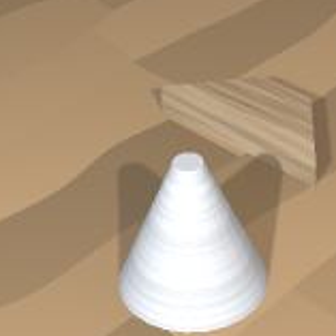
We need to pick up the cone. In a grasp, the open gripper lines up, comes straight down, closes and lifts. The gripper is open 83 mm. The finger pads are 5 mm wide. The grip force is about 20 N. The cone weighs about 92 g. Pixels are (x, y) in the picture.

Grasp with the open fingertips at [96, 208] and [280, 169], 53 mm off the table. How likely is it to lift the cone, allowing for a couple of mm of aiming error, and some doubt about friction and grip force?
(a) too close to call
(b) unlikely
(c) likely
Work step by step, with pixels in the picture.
Way in: clear.
The fingers overlap it by 14 mm from their tips.
Width at the pads: 23 mm
Once gripped, the pads press on it about 20° from head-on.
Weight: about 92 g
Center of mass: [191, 245], 0 mm horizontally from the middle of where it's gripped
The pads can hold that.
Answer: c
